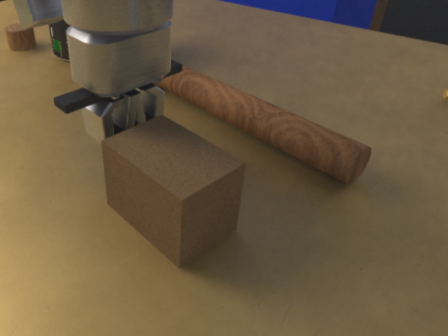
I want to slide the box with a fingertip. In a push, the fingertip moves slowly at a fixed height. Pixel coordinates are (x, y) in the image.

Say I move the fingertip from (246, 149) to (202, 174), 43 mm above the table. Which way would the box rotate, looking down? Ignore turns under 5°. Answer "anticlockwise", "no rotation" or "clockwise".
clockwise
